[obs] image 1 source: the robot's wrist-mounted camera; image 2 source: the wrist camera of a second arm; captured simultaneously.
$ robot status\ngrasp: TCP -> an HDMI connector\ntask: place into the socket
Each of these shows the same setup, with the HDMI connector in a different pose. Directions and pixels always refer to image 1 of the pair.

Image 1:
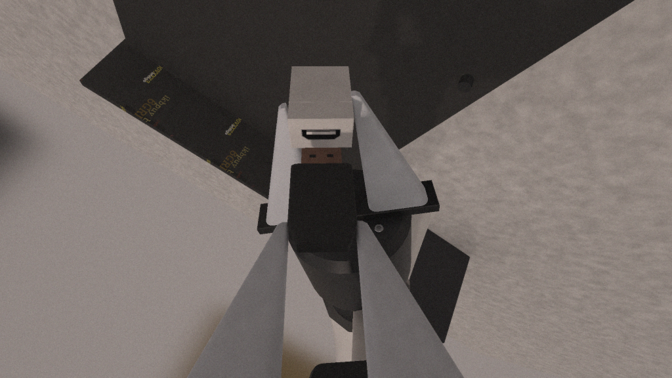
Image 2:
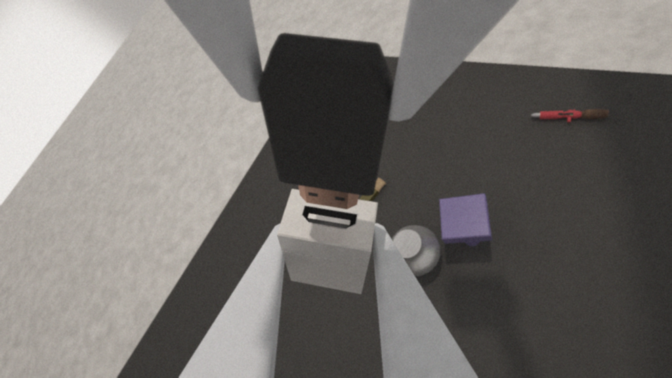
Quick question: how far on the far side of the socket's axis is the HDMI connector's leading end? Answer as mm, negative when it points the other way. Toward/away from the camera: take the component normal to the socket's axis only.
0.0
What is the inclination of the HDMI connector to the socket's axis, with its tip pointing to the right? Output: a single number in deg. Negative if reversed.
0
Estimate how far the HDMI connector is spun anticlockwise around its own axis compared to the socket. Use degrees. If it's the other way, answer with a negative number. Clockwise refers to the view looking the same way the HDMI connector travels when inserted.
0
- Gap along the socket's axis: 9.0 mm

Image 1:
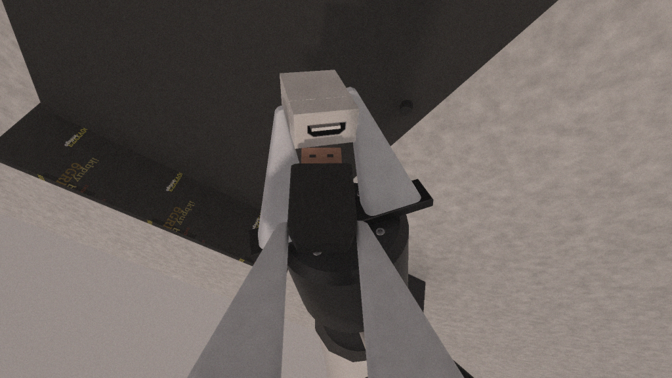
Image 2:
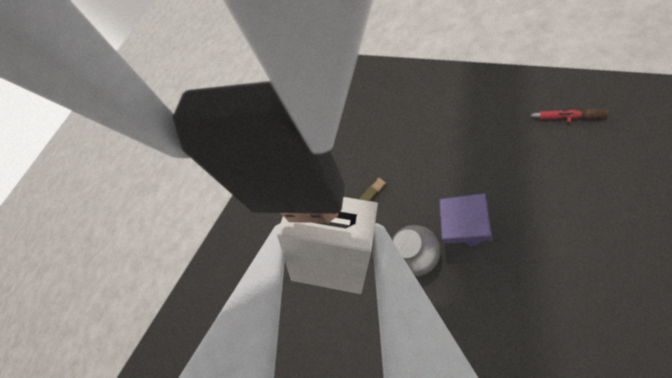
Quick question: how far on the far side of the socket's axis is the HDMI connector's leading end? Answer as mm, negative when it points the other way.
2.6
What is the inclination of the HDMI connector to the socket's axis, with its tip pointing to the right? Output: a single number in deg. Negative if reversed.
15
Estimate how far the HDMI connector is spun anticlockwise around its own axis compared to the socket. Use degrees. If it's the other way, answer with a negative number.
3
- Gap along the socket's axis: 7.4 mm

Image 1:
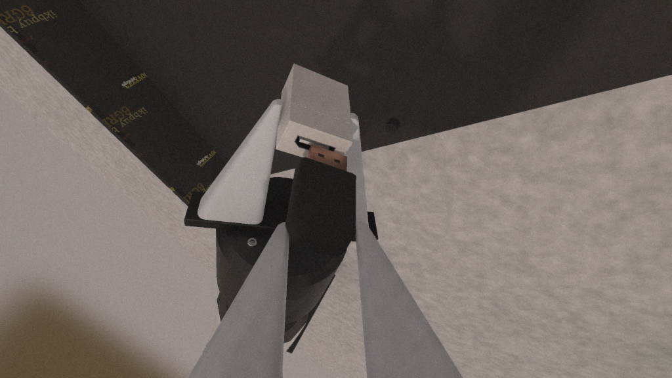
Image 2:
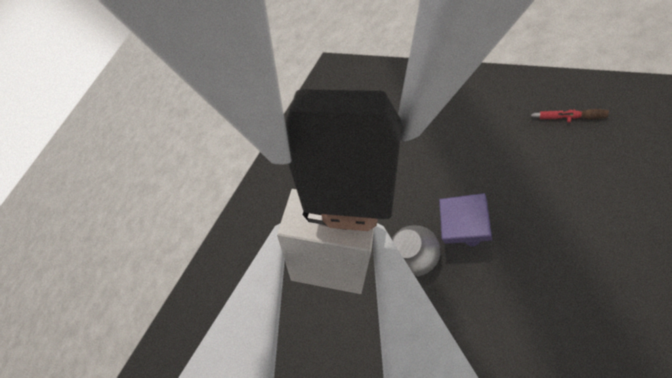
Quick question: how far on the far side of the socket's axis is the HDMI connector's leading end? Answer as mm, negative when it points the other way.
3.1
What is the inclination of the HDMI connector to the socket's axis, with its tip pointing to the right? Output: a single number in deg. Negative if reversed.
5
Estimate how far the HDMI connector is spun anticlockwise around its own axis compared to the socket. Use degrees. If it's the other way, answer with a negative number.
2
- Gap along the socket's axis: 0.8 mm

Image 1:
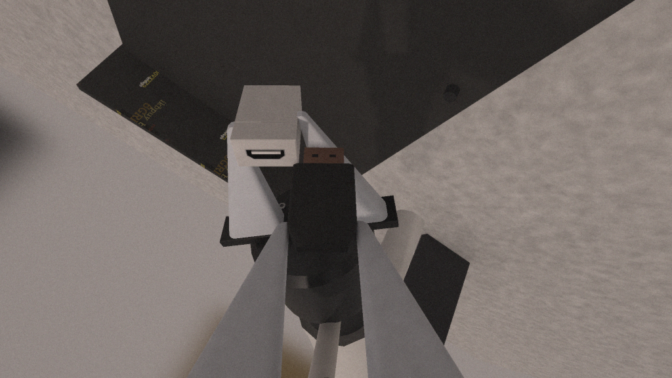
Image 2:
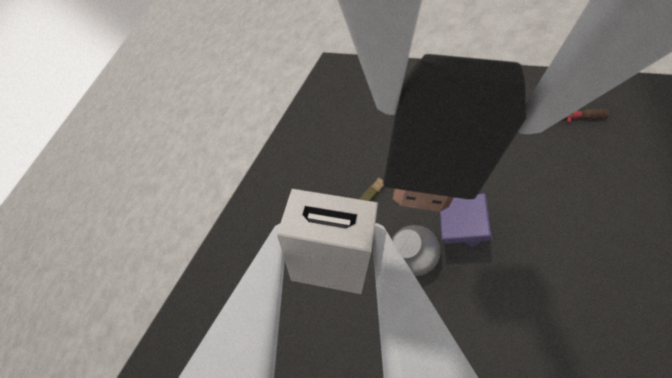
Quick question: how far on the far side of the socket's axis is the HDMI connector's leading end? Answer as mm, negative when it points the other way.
-9.3
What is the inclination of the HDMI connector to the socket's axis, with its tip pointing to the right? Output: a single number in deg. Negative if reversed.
1
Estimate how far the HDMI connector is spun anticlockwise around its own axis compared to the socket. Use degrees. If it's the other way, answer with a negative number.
0
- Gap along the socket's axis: 4.7 mm

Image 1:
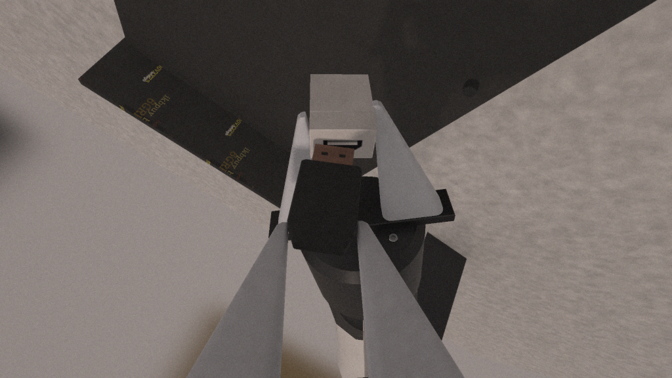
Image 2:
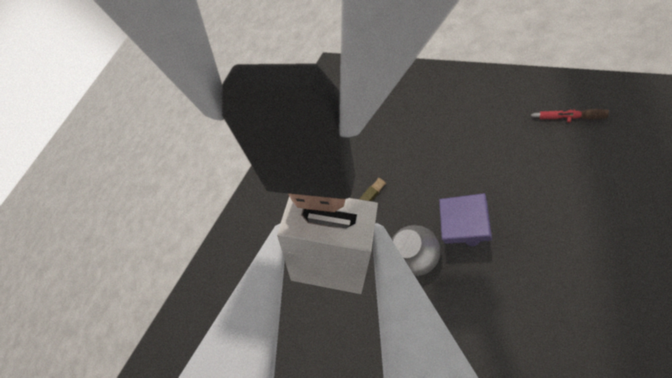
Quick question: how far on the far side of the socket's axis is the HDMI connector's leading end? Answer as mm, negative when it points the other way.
-1.8
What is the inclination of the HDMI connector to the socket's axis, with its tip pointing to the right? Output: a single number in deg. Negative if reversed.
9
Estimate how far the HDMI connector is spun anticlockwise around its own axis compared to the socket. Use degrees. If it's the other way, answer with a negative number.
-2
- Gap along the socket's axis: 4.0 mm
